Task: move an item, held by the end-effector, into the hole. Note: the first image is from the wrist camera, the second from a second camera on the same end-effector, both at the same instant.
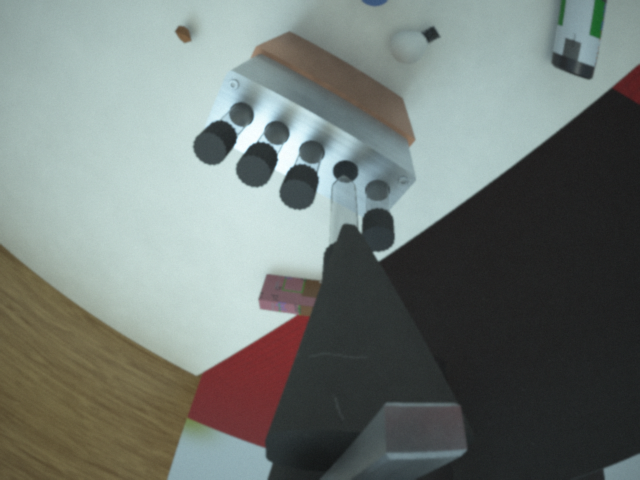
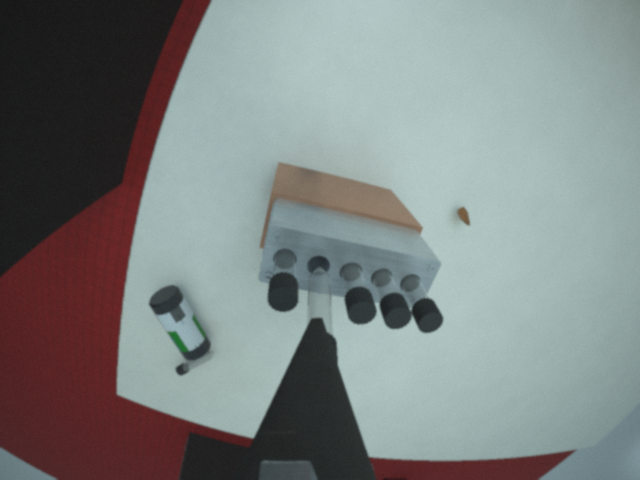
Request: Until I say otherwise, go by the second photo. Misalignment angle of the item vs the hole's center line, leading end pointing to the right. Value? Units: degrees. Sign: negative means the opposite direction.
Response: 4
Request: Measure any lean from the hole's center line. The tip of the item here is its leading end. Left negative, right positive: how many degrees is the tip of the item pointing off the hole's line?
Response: 4°
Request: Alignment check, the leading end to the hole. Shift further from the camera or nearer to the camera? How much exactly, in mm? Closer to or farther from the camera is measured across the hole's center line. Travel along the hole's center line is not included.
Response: 0.8 mm further
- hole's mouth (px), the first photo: [345, 171]
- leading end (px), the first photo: [343, 178]
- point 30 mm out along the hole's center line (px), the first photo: [340, 206]
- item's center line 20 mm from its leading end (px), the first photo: [343, 200]
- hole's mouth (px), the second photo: [318, 265]
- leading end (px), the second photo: [319, 269]
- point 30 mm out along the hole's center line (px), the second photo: [322, 296]
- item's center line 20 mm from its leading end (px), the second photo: [319, 291]
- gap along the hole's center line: 5.2 mm
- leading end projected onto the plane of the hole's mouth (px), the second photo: [319, 264]
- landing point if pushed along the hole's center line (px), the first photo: [344, 172]
